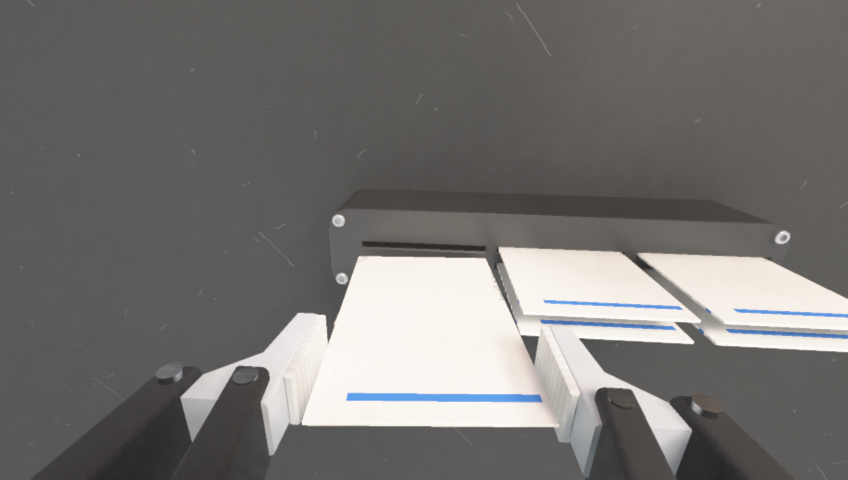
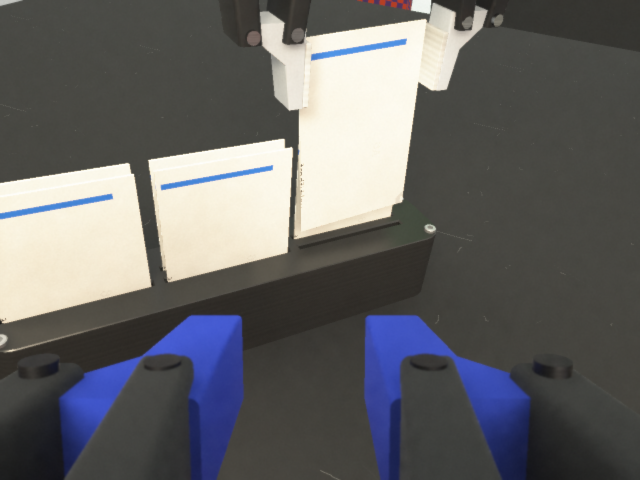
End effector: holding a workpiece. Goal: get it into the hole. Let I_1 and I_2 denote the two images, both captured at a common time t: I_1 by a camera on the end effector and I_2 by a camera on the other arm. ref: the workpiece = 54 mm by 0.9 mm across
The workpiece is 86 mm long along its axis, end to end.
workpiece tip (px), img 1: (422, 258)
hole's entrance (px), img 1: (423, 247)
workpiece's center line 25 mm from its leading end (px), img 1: (423, 286)
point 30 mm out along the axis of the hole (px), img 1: (419, 277)
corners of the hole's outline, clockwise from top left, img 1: (362, 242), (485, 247), (485, 252), (362, 247)
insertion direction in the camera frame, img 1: [0.06, -0.35, 0.94]
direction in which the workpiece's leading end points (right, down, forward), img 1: [-0.01, -0.35, 0.94]
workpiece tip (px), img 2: (352, 216)
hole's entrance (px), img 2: (351, 233)
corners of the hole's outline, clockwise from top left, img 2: (298, 245), (398, 220), (401, 223), (300, 248)
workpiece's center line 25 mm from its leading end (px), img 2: (355, 170)
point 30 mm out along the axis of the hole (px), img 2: (359, 179)
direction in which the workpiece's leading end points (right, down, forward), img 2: [-0.01, 0.77, 0.63]
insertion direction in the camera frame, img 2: [-0.08, 0.79, 0.61]
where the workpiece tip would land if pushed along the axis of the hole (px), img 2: (350, 232)
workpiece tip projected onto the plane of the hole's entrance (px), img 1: (423, 249)

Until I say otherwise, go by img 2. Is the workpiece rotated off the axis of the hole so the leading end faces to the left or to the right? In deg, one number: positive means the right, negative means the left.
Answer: 3

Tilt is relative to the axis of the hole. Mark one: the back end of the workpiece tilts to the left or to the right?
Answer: left

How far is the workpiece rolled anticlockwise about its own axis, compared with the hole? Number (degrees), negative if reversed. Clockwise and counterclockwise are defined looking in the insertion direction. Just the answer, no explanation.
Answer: 0

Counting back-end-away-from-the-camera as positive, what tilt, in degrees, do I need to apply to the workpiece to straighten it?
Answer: 2 degrees

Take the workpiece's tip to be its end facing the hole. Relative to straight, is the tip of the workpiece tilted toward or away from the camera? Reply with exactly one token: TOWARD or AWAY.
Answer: AWAY

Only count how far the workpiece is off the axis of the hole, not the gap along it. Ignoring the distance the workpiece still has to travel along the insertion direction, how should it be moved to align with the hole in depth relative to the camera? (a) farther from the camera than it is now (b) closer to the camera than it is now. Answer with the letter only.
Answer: b

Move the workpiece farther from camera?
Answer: No
